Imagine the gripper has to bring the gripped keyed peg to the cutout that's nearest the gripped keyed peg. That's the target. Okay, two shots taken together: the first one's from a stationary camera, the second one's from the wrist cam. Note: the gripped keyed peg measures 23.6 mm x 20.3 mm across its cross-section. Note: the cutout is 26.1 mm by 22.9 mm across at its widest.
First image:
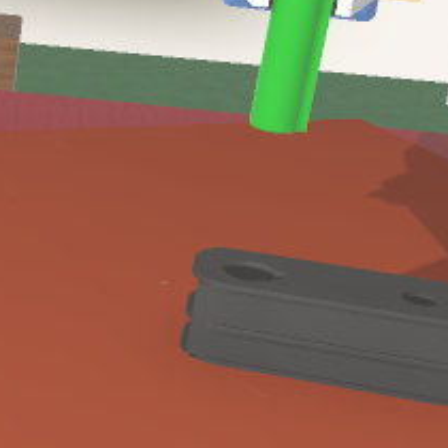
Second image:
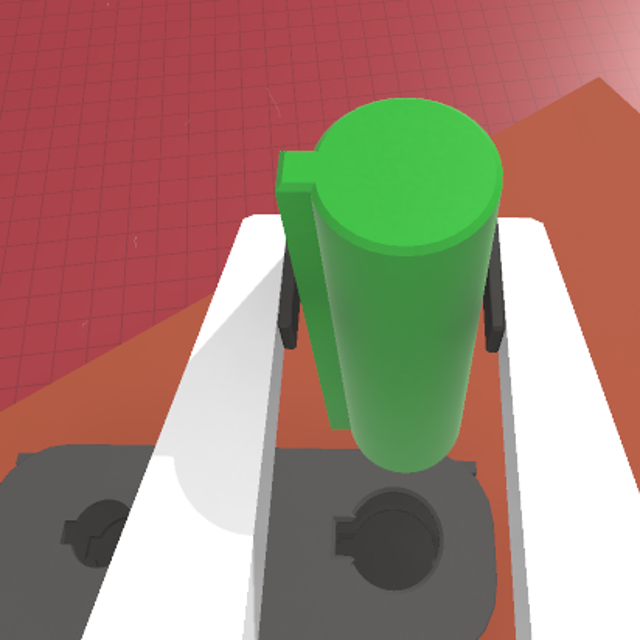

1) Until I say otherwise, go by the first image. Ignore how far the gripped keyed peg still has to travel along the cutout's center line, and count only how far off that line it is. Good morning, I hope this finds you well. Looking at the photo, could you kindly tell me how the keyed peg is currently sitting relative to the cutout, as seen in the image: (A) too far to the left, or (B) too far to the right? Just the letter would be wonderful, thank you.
A
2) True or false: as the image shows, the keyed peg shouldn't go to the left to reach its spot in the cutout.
True
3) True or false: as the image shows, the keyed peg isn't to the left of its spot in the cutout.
False
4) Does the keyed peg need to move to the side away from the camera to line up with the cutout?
Yes
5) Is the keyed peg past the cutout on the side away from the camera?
No
